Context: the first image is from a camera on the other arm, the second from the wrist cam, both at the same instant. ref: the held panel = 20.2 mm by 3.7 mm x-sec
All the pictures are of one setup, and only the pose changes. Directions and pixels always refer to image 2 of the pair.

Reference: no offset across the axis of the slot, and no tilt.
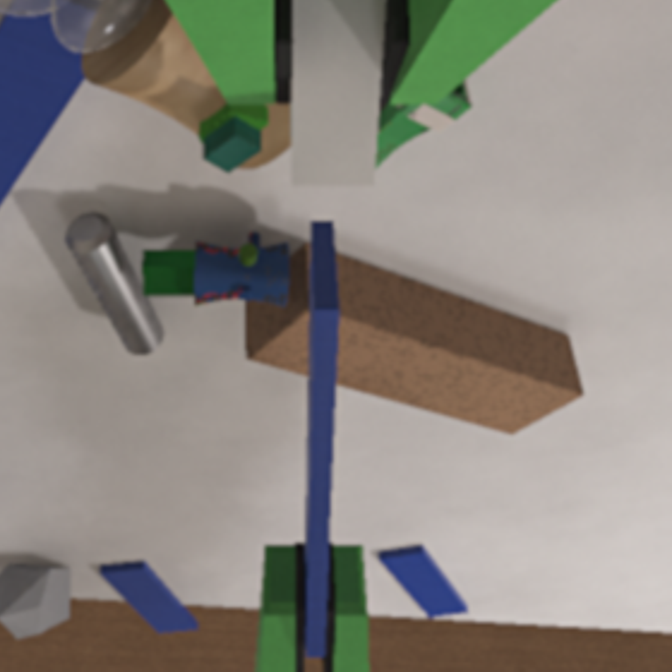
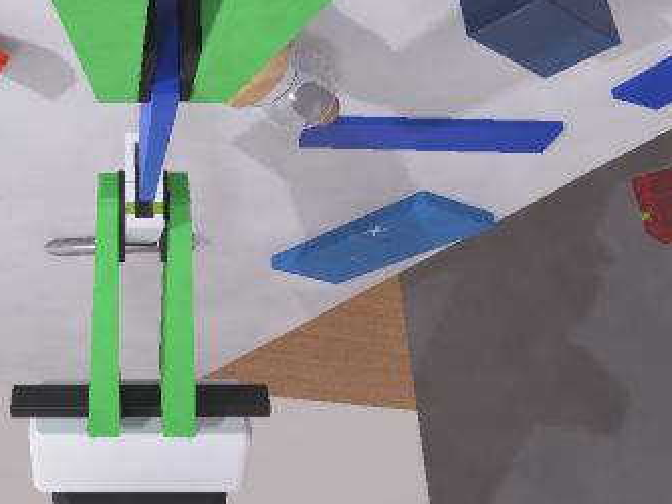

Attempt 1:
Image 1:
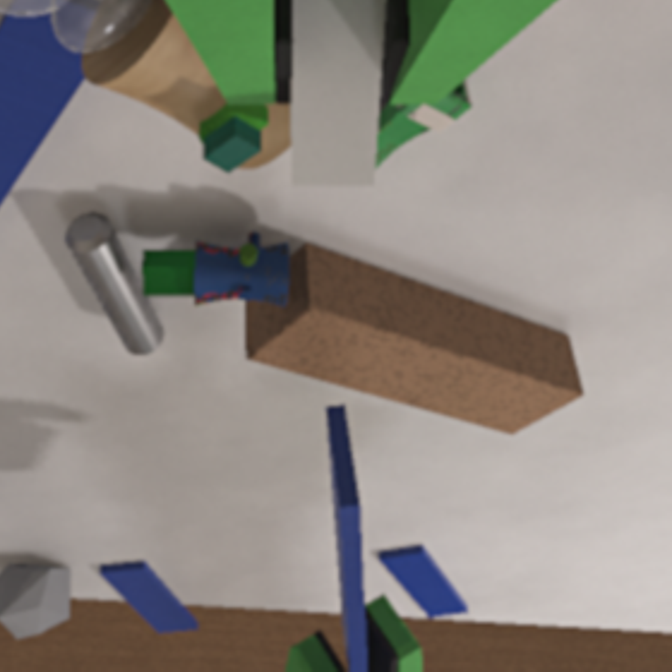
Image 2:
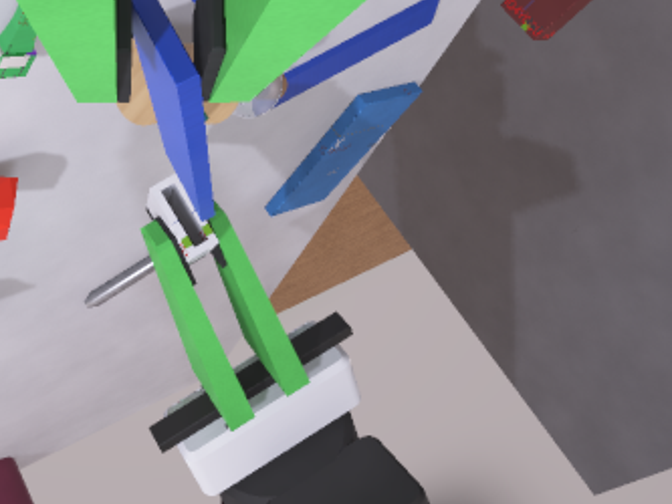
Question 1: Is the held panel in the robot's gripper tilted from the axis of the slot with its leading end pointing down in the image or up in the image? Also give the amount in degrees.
down, 4°
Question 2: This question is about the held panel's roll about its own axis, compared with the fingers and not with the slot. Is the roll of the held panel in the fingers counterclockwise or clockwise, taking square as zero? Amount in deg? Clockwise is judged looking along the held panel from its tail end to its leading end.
counterclockwise, 25°
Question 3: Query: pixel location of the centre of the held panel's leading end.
(189, 184)
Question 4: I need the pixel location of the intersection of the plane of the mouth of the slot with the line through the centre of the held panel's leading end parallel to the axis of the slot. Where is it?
(173, 221)

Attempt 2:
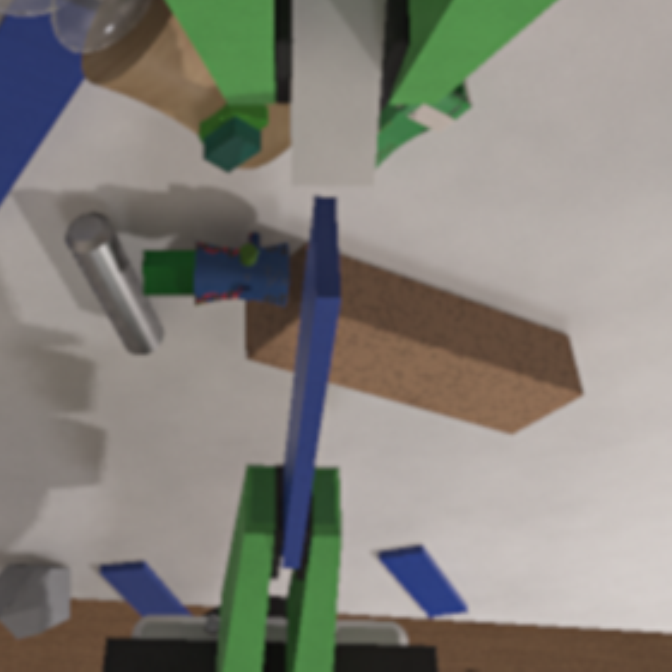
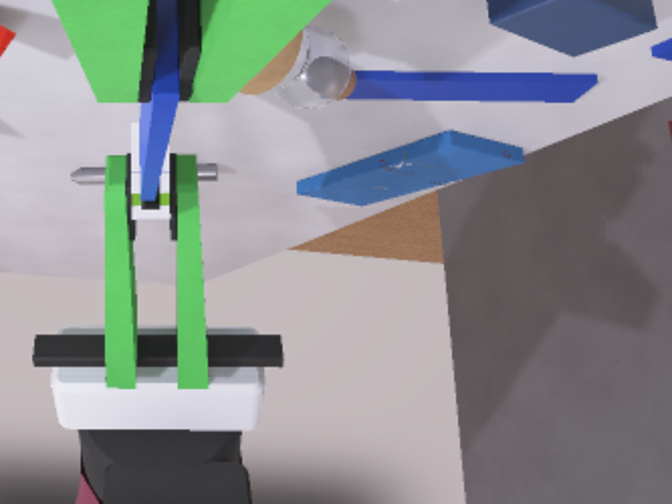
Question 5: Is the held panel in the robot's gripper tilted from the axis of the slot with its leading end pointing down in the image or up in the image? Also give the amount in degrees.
down, 10°
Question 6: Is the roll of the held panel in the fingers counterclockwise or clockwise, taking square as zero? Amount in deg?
0°
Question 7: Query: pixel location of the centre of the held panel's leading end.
(146, 161)
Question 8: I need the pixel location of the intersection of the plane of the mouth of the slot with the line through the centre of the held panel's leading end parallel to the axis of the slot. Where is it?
(148, 164)

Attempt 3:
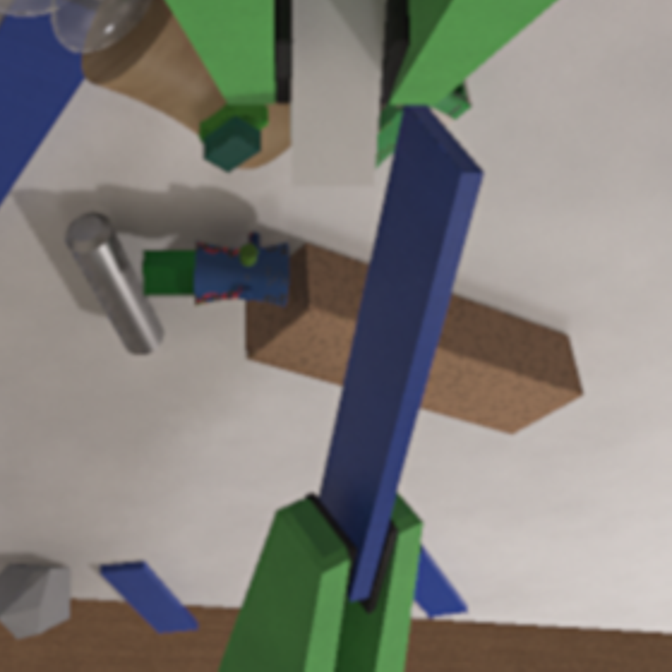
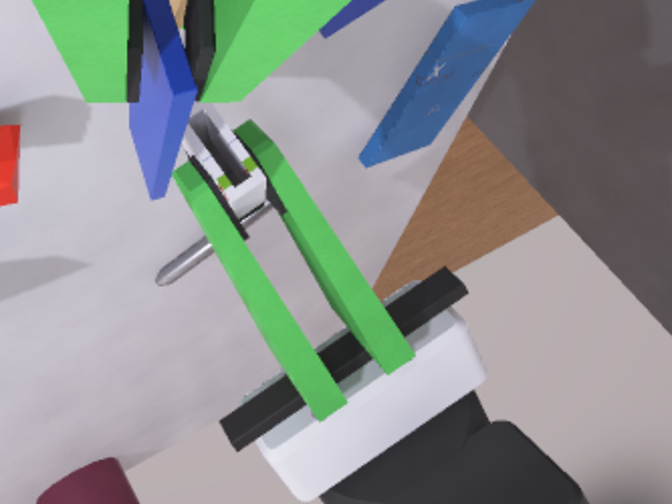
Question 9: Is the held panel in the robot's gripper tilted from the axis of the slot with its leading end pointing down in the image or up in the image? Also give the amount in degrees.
down, 1°
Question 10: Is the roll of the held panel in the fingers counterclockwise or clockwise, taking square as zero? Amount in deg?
counterclockwise, 16°
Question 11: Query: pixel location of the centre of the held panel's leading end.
(146, 161)
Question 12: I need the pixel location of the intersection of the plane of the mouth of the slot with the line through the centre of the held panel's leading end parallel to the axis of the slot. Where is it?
(149, 165)

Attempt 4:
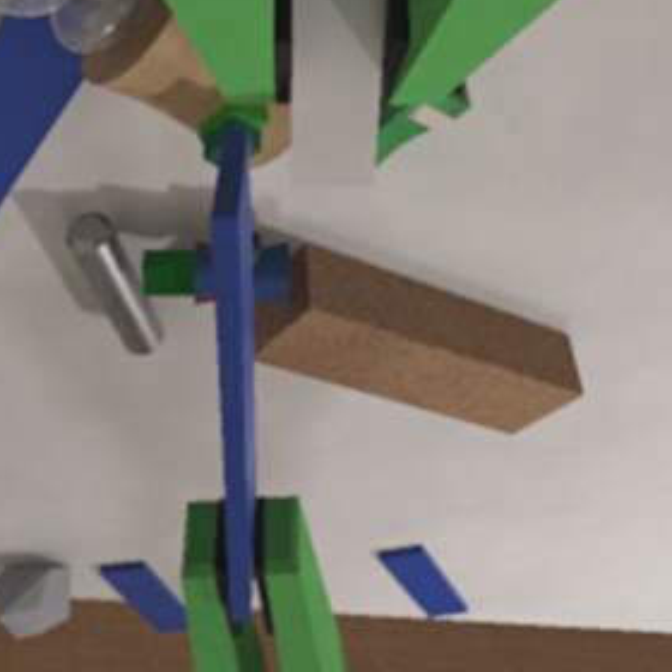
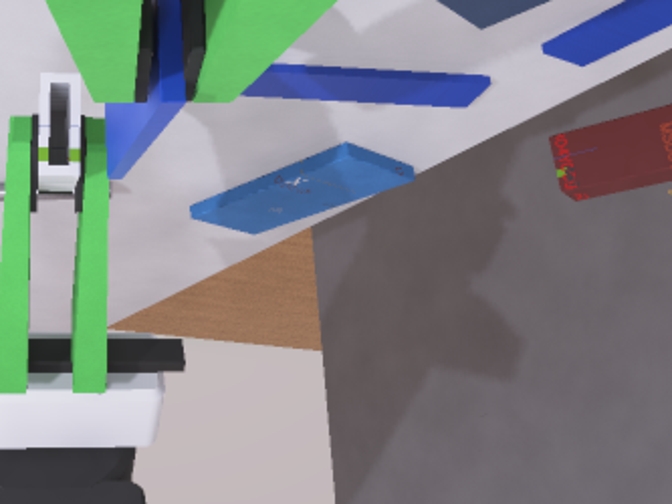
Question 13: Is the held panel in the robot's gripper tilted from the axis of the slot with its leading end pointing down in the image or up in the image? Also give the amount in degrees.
0°
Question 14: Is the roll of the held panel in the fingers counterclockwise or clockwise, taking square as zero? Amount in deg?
counterclockwise, 2°
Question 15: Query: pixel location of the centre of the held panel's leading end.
(113, 140)
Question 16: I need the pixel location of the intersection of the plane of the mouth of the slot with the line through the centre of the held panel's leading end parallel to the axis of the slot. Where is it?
(112, 142)

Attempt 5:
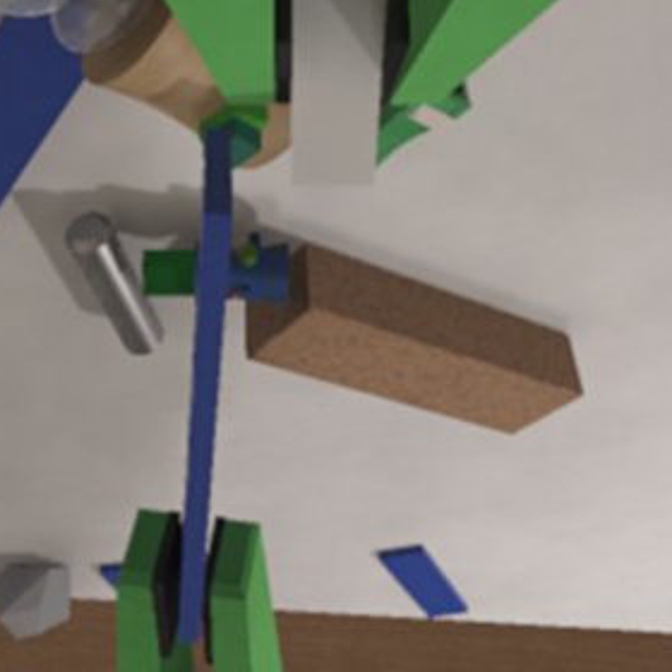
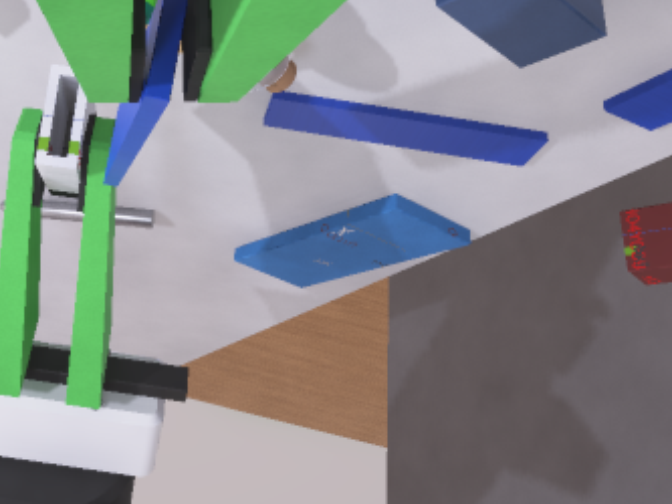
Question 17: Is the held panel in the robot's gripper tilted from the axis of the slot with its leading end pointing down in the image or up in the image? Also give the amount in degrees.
up, 3°
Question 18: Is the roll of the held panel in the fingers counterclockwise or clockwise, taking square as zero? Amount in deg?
clockwise, 11°
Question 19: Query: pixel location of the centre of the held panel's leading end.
(117, 147)
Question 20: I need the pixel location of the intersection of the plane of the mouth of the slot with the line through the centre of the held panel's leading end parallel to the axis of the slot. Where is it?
(117, 148)
